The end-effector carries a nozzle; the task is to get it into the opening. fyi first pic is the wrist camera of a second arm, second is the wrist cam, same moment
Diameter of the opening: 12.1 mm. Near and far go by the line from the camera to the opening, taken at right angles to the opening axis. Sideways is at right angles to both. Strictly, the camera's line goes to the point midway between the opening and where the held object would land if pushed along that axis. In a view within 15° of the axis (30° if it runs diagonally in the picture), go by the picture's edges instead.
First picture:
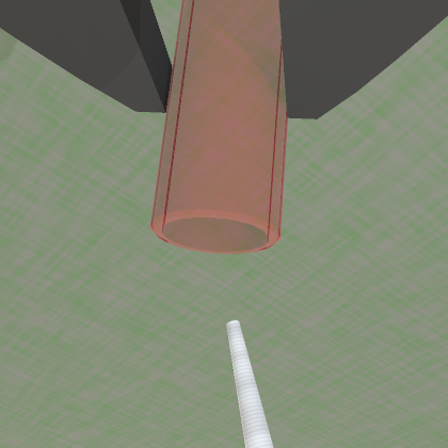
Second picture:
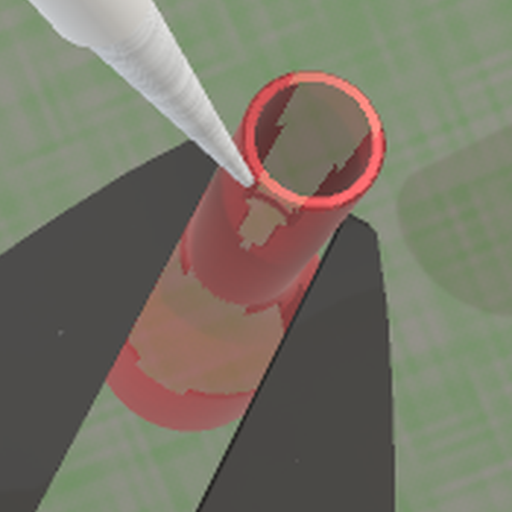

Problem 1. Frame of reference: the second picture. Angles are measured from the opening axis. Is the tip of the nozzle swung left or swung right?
It's swung right.

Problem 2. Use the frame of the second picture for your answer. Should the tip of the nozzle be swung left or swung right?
It should be swung left.

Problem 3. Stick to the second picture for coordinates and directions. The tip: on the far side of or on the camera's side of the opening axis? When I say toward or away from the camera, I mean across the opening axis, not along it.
camera's side

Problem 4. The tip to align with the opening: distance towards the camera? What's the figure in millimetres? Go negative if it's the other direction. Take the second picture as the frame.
-10.9

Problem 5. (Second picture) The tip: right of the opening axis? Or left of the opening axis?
left

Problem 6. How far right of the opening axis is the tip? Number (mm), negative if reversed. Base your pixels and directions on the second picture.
-3.4

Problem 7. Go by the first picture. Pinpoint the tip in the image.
(232, 323)

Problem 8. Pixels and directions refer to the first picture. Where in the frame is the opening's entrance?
(216, 235)

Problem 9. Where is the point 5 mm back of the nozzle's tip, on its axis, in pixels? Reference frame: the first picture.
(243, 373)

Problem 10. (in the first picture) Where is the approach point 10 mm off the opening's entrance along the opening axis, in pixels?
(207, 322)

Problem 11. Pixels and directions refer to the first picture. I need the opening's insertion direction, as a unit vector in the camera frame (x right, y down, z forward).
[0.02, -0.92, 0.38]

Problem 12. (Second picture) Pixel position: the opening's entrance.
(314, 138)

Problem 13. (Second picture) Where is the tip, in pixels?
(247, 180)

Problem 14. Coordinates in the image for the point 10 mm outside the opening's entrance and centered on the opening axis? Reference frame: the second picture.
(331, 111)

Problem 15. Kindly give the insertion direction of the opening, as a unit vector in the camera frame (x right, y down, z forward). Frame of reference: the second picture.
[-0.07, 0.35, 0.94]

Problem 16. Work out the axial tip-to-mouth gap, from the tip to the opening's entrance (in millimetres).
12.1 mm

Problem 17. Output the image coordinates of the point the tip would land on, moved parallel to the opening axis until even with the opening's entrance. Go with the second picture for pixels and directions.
(230, 210)

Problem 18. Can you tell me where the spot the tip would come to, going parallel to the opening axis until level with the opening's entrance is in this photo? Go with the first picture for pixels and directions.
(243, 203)

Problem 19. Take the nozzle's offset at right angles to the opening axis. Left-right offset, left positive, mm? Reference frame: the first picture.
-2.5 mm

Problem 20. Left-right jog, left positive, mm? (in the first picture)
2.5 mm

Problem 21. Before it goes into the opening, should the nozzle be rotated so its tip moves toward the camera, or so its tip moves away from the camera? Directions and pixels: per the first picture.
It should be rotated so its tip moves toward the camera.

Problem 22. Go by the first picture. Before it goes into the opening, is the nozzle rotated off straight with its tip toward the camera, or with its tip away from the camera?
It's rotated with its tip away from the camera.
